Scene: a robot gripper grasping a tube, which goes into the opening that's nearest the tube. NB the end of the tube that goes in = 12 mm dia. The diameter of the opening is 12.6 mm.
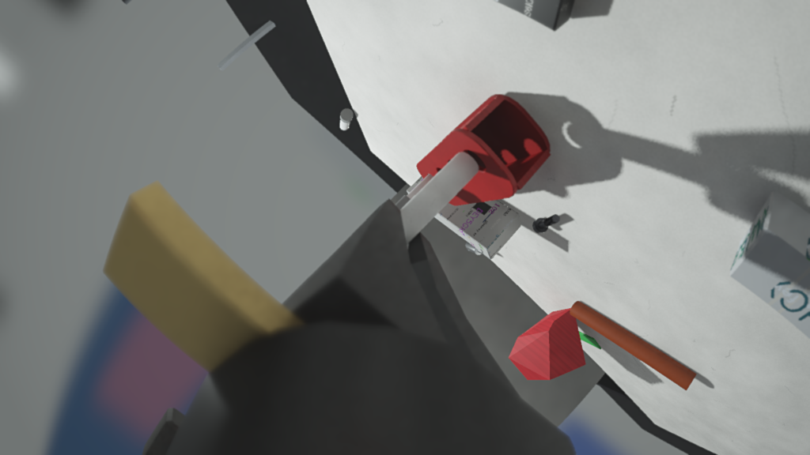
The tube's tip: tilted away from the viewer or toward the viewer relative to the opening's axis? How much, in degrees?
0°

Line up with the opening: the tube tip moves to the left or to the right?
right
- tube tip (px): (469, 161)
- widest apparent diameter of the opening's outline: 29 px
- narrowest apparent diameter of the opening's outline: 11 px
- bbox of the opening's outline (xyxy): [463, 150, 485, 171]
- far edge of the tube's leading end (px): (466, 164)
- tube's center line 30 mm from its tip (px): (421, 208)
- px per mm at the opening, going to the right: 2.3
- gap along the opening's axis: 1.5 mm
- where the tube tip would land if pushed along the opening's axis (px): (471, 159)
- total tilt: 0°
